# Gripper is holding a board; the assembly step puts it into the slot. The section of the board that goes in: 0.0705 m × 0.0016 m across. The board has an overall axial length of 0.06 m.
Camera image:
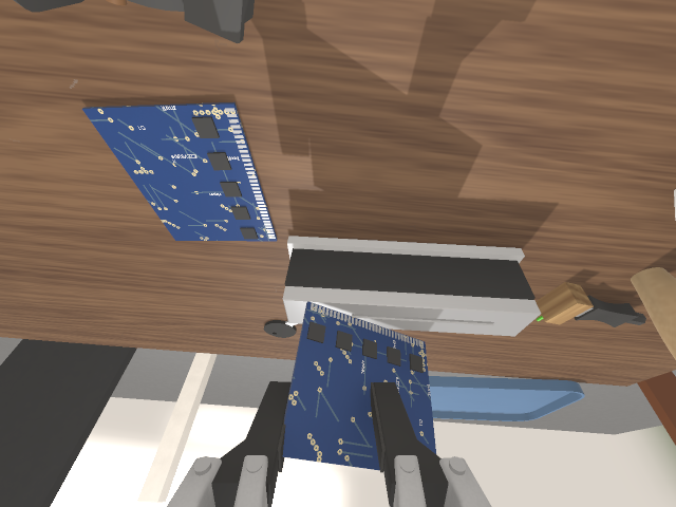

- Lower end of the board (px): (370, 323)
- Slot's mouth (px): (423, 319)
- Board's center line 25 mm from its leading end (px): (369, 373)
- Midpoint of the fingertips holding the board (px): (332, 391)
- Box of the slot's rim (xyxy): [354, 314, 494, 324]
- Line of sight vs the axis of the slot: 62°
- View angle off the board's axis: 64°
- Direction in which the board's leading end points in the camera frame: [0.09, -0.78, 0.62]
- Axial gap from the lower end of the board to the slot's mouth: 2.0 mm
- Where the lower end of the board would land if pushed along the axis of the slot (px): (370, 319)
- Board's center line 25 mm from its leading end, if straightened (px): (371, 373)

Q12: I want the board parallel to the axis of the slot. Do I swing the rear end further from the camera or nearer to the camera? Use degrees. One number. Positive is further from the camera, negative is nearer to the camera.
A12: -1

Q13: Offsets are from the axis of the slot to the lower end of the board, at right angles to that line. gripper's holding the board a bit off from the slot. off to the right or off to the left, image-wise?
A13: to the left

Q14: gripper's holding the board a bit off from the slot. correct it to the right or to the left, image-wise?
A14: to the right

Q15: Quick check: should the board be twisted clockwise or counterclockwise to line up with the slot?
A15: counterclockwise

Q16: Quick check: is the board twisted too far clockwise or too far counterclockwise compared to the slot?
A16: clockwise

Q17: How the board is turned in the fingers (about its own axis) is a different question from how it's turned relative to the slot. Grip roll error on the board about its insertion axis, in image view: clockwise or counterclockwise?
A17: clockwise

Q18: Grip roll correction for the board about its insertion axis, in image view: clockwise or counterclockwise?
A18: counterclockwise

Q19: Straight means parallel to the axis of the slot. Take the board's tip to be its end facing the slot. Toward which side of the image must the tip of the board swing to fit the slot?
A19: Left
